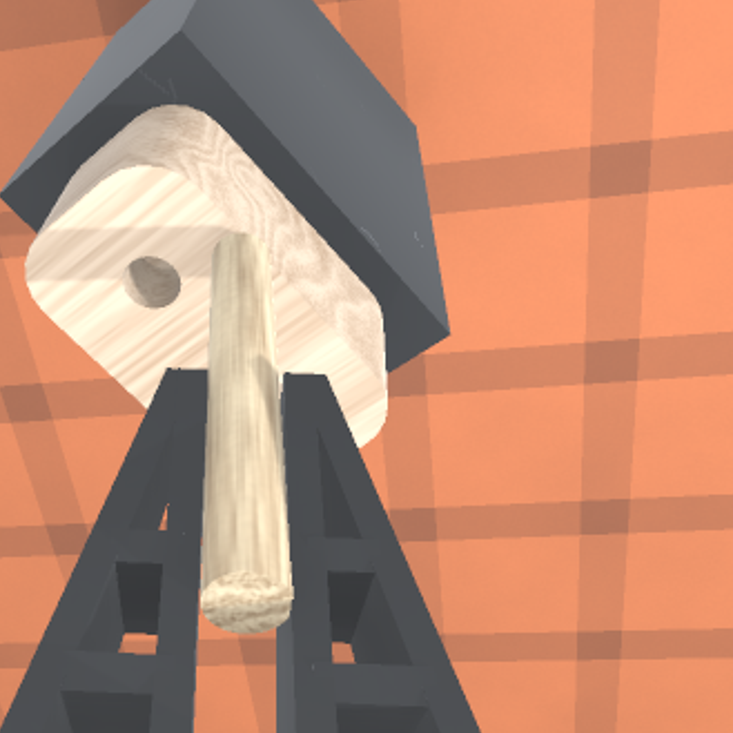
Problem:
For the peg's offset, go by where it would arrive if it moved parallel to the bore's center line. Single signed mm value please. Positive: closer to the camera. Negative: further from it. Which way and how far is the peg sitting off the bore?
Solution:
6.7

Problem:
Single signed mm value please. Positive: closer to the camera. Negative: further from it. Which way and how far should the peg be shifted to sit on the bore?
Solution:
-6.7

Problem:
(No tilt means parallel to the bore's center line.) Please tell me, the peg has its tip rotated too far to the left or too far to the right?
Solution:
Too far to the left.

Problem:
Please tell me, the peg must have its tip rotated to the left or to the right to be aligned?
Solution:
To the right.

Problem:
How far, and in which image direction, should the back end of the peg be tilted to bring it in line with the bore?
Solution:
6° to the left

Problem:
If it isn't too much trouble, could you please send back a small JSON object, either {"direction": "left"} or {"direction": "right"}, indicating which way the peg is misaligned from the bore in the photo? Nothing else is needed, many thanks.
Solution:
{"direction": "right"}

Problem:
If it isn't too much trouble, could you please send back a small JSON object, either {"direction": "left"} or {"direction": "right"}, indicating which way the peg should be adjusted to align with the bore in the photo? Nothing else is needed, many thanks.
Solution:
{"direction": "left"}
